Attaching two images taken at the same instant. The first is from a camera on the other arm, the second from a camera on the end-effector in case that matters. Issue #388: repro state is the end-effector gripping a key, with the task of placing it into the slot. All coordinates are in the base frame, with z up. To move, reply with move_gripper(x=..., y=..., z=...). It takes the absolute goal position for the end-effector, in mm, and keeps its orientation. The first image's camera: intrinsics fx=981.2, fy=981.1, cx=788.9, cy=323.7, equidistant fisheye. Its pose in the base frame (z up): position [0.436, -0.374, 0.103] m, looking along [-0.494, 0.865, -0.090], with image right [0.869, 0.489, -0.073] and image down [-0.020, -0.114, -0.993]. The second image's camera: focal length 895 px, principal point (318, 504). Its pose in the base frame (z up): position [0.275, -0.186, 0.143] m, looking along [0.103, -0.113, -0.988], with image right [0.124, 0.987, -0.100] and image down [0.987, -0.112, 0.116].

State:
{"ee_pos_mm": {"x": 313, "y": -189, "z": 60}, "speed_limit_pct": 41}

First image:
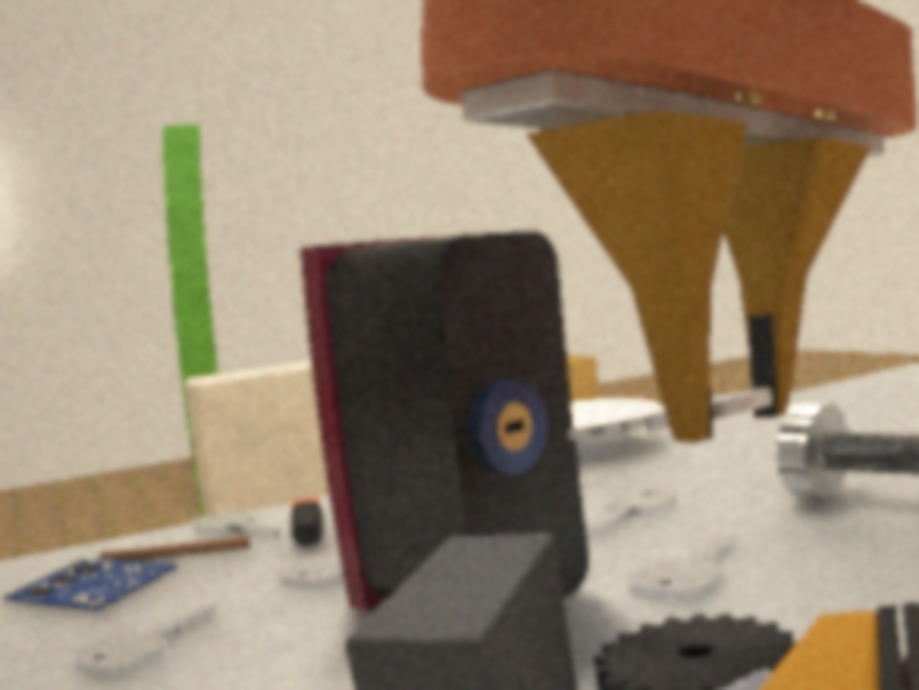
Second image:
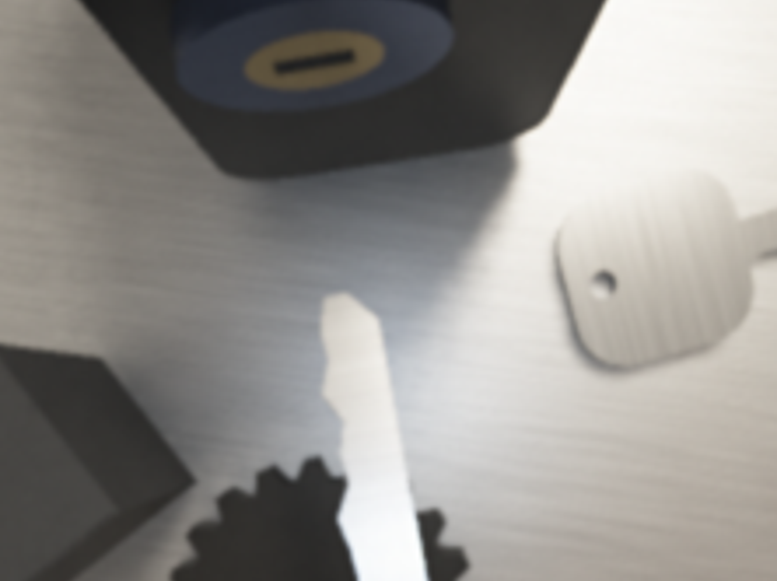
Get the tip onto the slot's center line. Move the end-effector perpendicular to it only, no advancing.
move_gripper(x=313, y=-188, z=61)
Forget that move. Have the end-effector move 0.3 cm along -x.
move_gripper(x=310, y=-189, z=60)
